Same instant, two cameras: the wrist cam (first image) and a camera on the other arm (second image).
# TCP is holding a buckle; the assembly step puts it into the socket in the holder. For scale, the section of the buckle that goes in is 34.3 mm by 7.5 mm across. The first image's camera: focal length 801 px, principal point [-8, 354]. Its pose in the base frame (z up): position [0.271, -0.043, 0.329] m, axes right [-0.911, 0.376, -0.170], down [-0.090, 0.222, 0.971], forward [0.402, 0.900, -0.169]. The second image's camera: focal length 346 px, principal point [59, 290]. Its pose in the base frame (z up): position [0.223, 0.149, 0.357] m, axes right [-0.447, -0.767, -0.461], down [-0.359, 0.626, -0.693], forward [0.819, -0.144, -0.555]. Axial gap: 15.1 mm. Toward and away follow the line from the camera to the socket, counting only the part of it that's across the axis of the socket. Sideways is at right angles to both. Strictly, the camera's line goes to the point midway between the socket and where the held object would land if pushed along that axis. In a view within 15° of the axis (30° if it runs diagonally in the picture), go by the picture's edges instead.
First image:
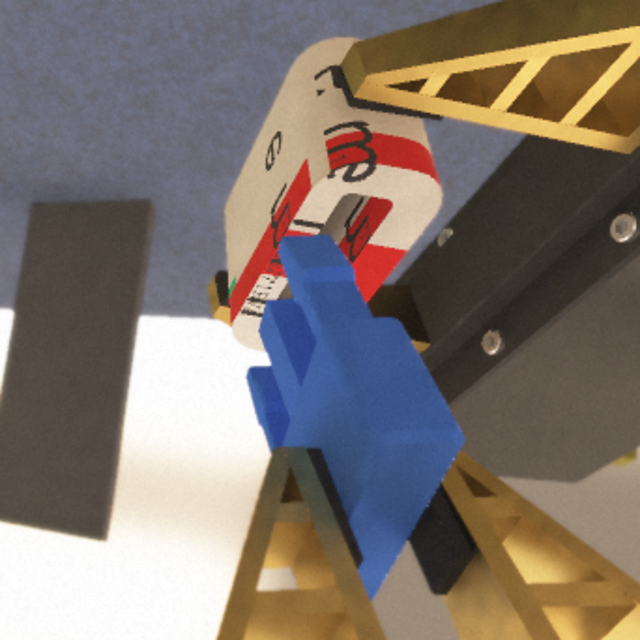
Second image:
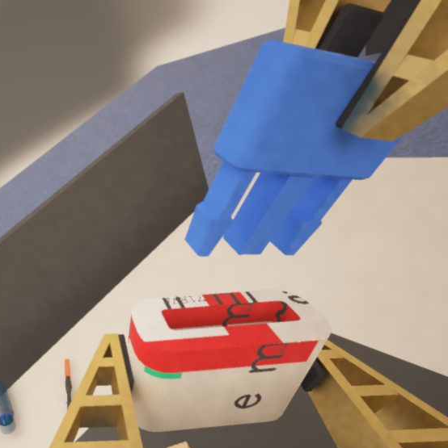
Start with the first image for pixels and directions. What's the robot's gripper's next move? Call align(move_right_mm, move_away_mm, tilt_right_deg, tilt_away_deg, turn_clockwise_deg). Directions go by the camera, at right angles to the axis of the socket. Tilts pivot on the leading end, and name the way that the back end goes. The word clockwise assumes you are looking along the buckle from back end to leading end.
align(6.7, 7.6, -11, 6, 9)

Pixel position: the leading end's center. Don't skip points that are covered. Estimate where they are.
[284, 312]

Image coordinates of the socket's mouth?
[322, 269]

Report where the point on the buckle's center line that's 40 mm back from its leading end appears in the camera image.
[368, 519]

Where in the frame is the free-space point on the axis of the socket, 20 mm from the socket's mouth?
[335, 359]

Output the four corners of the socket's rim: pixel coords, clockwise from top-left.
[344, 191], [397, 200], [303, 332], [260, 324]

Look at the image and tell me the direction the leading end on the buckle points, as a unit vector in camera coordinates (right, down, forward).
[-0.01, -0.70, 0.72]

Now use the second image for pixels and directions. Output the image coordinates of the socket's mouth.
[229, 314]

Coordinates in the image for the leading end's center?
[240, 247]

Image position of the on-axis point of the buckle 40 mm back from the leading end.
[350, 74]

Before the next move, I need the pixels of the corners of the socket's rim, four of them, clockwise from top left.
[159, 309], [283, 300], [303, 320], [170, 330]

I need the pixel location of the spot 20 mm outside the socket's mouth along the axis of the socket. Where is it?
[252, 249]

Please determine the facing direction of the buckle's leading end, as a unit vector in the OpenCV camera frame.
[-0.17, 0.73, 0.66]

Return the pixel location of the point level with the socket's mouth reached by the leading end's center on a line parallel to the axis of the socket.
[225, 292]

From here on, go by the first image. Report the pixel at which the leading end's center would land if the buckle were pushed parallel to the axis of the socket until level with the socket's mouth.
[277, 246]

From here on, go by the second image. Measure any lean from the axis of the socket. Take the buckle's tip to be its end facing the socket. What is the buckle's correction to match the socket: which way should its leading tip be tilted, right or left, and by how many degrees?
Right, 13 degrees

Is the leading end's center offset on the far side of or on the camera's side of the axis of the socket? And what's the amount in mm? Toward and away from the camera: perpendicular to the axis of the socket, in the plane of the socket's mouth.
Far side, 9.8 mm

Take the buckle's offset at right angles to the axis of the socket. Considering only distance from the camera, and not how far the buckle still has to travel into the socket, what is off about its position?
It is too far from the camera
